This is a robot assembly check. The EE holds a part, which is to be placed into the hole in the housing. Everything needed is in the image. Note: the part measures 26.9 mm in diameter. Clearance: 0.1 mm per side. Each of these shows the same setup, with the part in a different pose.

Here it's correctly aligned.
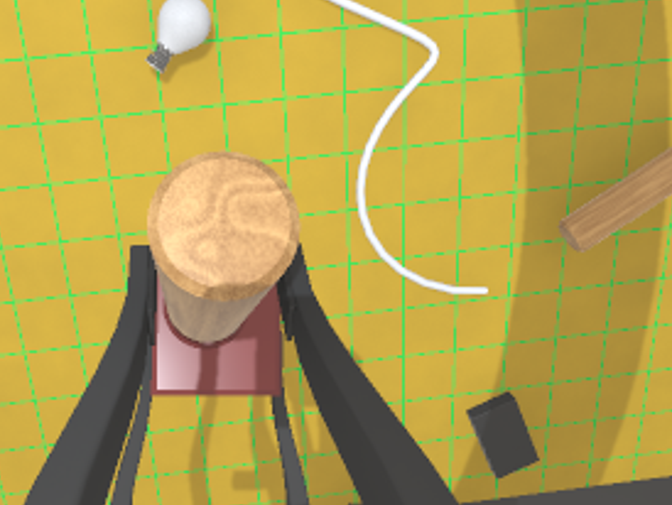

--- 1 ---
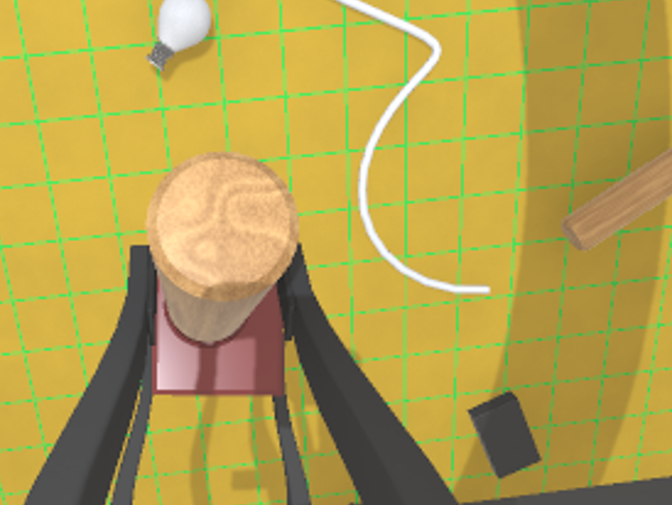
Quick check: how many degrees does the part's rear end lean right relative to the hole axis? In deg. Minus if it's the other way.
0
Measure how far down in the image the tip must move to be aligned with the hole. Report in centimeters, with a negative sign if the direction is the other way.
0.01
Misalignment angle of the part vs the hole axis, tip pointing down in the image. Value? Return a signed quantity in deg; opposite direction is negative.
0
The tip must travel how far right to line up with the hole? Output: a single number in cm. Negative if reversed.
0.00
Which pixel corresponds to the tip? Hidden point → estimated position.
x=207, y=302
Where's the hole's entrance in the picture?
x=207, y=305

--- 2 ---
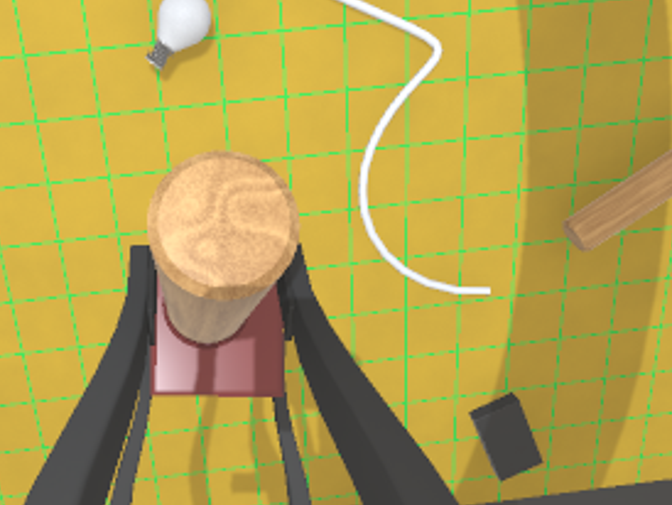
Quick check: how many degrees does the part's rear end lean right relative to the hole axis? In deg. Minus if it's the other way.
0
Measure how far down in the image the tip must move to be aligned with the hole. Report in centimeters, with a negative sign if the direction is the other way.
0.00
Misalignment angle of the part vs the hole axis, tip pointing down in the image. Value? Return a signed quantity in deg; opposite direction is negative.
0
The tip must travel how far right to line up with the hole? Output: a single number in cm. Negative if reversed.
0.00
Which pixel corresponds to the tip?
x=207, y=303
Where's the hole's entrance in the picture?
x=206, y=305

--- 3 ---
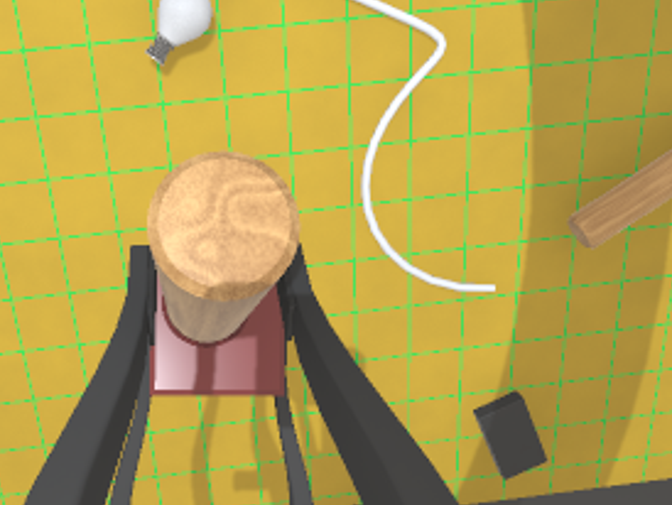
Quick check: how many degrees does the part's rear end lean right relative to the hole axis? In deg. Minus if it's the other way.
0
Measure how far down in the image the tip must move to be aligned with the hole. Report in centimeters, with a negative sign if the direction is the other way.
0.00
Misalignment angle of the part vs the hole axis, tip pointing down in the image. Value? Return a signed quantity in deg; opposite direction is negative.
0
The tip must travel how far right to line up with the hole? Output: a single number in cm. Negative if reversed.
-0.01
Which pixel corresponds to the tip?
x=206, y=302
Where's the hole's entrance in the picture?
x=206, y=302
